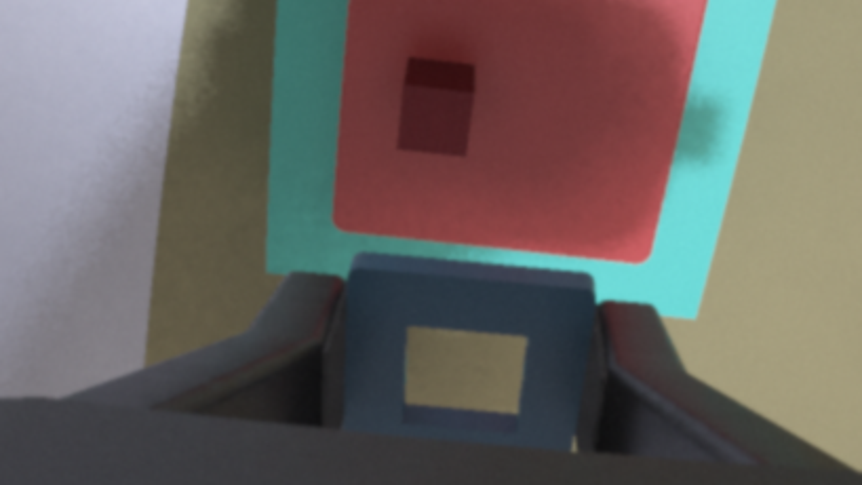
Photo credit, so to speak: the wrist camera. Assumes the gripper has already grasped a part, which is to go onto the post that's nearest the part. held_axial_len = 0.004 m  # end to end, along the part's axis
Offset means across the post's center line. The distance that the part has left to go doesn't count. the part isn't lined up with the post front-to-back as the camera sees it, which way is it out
forward, toward the camera
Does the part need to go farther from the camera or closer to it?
Farther from the camera, by 6 mm.
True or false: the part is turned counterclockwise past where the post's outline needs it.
True
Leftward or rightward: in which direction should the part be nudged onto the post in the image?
Leftward
